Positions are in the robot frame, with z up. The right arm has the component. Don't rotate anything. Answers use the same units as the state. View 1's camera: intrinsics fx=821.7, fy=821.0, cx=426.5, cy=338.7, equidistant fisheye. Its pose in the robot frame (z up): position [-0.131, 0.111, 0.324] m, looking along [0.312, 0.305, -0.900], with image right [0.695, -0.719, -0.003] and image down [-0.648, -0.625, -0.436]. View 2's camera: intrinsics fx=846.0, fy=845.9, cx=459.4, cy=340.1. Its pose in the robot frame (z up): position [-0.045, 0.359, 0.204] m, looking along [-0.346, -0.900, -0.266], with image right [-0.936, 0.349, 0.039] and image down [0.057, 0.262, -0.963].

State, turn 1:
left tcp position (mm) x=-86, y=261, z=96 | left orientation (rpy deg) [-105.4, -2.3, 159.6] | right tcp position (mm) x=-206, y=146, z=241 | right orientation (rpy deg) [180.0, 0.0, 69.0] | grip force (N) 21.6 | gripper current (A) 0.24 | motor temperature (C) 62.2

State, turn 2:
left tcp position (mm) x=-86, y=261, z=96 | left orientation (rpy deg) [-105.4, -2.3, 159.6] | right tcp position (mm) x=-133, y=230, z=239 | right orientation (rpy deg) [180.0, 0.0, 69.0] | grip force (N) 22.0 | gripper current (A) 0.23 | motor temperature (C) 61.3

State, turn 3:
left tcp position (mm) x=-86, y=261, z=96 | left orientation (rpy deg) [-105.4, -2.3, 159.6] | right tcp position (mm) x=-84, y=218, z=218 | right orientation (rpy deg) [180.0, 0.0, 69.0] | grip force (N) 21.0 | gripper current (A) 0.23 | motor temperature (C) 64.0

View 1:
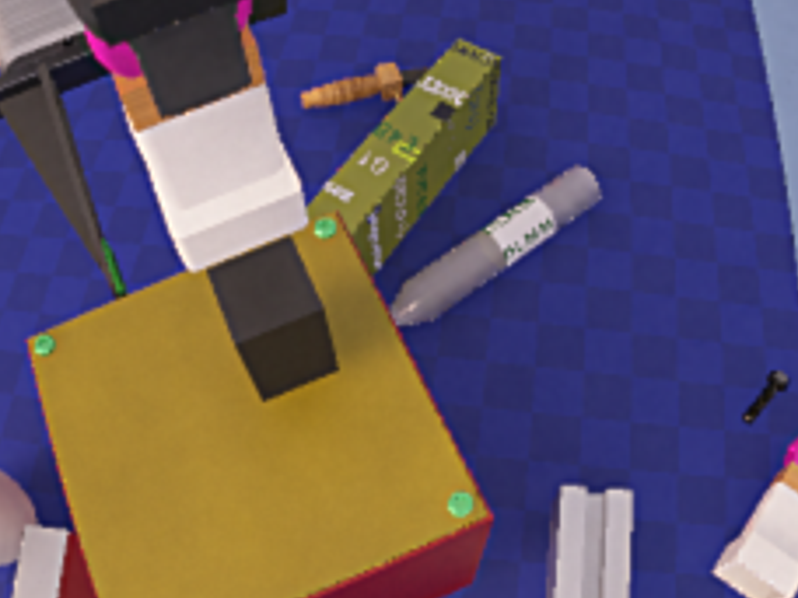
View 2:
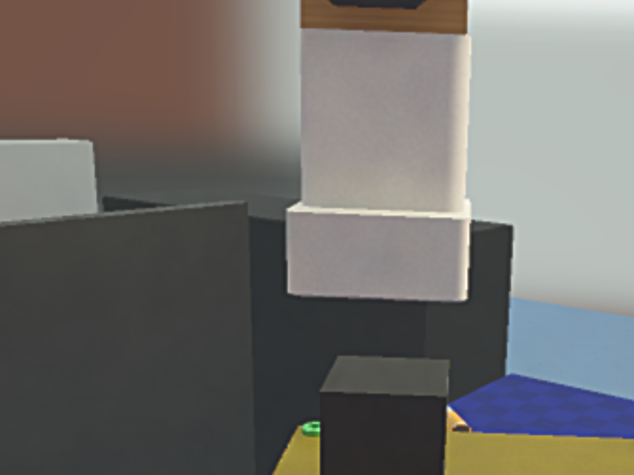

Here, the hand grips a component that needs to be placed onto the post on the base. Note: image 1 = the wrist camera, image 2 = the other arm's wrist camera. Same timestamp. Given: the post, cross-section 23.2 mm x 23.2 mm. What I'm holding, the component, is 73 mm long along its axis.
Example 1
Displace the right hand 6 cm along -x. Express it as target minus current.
x=-60, y=0, z=0
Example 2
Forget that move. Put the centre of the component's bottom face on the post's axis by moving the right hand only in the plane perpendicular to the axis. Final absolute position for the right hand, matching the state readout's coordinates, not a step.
x=-88, y=207, z=218
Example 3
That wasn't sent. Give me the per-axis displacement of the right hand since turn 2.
x=49, y=-12, z=-21
